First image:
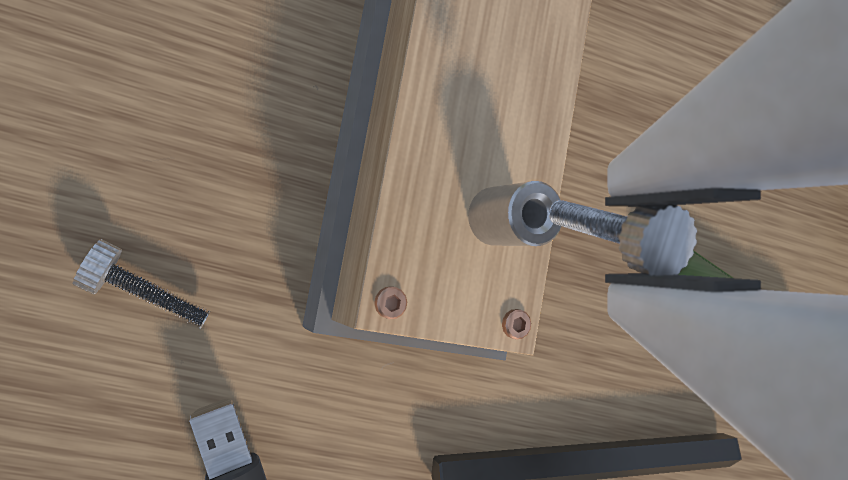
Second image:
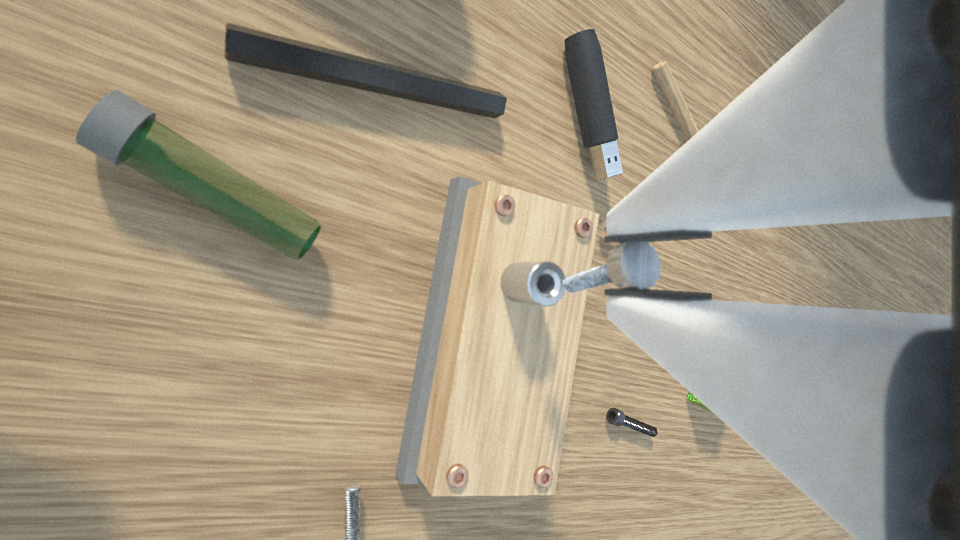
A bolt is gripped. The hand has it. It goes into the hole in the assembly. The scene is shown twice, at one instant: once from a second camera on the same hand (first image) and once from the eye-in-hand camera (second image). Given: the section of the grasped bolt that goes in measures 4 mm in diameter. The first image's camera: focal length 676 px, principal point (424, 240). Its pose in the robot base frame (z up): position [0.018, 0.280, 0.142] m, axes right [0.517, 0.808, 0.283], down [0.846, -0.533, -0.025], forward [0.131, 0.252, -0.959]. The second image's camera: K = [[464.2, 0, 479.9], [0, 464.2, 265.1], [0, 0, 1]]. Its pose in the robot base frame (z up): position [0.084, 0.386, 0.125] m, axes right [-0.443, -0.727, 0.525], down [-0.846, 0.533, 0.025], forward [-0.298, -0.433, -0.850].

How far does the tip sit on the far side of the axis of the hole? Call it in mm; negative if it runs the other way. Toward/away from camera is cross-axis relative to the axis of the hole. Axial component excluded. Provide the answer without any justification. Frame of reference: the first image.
-1.0
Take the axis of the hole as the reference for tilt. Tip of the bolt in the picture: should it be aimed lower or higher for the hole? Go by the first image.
lower
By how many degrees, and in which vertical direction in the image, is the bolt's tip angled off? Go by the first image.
12° up
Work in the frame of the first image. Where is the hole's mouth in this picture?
(537, 213)
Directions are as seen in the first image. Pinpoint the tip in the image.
(558, 212)
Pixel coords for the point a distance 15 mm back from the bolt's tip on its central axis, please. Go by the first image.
(622, 230)
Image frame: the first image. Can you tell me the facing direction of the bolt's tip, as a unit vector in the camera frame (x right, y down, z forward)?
[-0.42, -0.20, 0.88]
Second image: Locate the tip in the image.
(569, 284)
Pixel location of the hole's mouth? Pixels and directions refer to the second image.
(548, 284)
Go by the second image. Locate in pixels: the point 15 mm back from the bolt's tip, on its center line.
(611, 272)
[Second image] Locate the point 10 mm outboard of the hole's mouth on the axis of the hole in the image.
(572, 285)
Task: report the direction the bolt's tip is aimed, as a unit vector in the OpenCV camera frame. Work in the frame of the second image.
[-0.38, 0.20, 0.90]
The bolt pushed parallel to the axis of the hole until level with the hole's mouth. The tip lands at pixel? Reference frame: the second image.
(551, 283)
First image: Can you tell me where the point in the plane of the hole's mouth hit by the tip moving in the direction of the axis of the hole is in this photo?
(532, 213)
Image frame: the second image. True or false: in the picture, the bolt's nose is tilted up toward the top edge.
False
